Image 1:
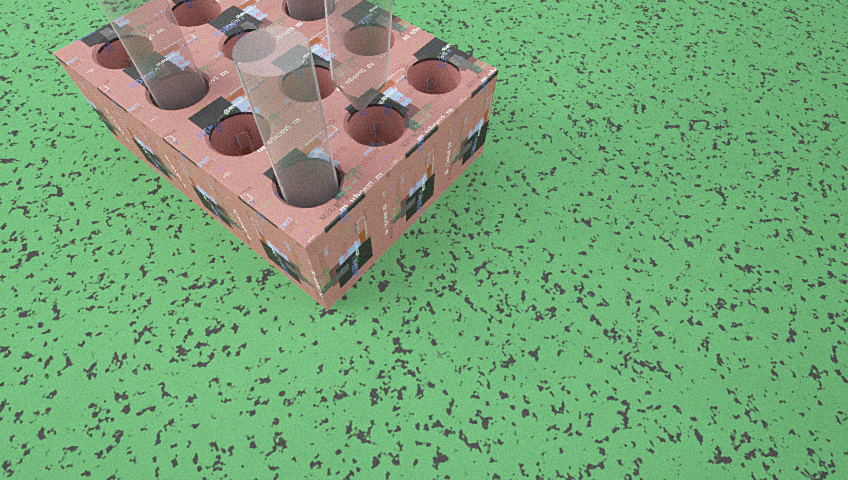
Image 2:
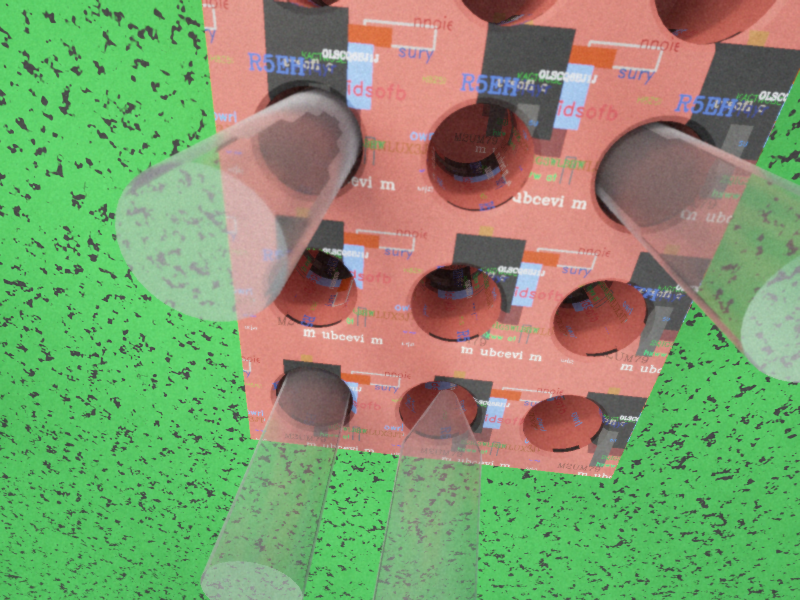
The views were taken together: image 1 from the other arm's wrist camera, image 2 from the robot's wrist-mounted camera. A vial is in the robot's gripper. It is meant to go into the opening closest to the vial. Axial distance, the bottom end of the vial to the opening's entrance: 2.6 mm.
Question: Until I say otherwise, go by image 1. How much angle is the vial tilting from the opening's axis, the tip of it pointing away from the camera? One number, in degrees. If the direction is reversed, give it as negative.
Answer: 11

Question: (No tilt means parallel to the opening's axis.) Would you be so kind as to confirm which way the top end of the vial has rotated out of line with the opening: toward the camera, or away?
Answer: Toward

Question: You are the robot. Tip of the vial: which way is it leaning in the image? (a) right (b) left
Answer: b

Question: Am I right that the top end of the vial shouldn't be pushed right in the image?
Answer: Yes

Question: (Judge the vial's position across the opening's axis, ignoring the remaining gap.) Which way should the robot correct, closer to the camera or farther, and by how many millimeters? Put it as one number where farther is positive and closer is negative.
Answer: -9.2 mm

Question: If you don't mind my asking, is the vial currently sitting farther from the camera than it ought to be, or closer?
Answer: farther
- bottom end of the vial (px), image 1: (360, 104)
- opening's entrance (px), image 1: (376, 122)
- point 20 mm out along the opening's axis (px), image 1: (373, 87)
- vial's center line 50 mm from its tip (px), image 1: (359, 21)
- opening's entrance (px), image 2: (438, 414)
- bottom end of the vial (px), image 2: (447, 395)
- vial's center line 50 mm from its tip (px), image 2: (429, 554)
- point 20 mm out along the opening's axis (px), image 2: (438, 460)
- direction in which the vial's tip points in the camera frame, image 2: [0.16, -0.64, 0.75]
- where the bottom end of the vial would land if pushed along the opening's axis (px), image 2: (447, 390)
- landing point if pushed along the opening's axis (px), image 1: (360, 109)
